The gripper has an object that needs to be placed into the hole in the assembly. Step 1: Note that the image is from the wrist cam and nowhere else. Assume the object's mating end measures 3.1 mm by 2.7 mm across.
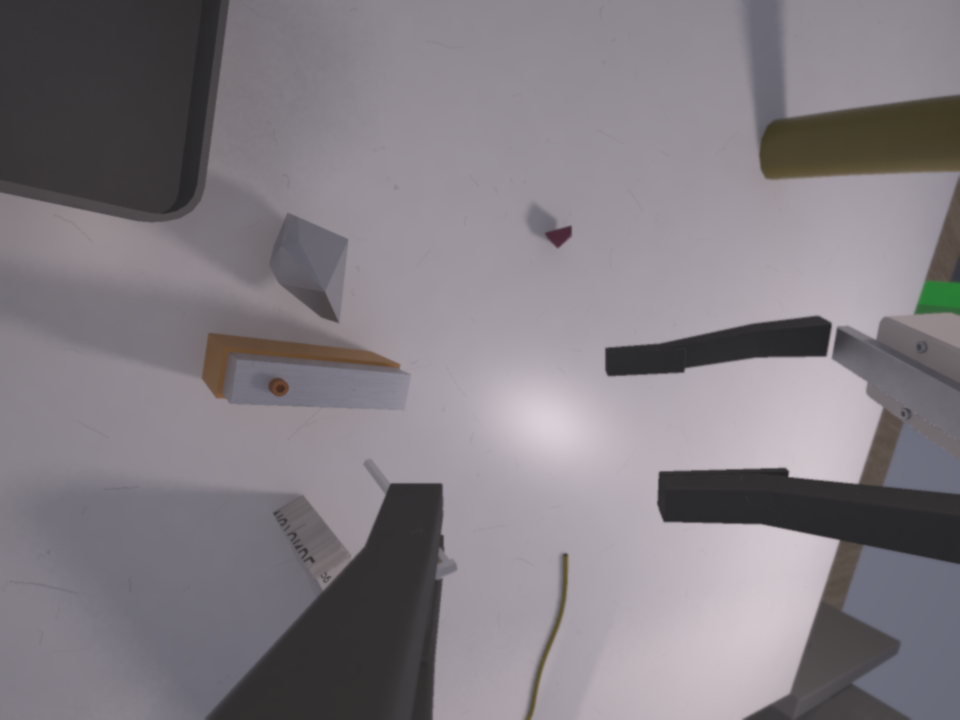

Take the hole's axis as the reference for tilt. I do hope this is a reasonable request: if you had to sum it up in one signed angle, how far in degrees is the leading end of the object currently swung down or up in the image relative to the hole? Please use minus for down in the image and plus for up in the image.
+8.3°

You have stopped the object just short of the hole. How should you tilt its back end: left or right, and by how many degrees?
Right, 2.8°

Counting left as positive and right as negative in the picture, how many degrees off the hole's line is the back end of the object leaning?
2.8°

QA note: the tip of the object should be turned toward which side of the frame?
Left
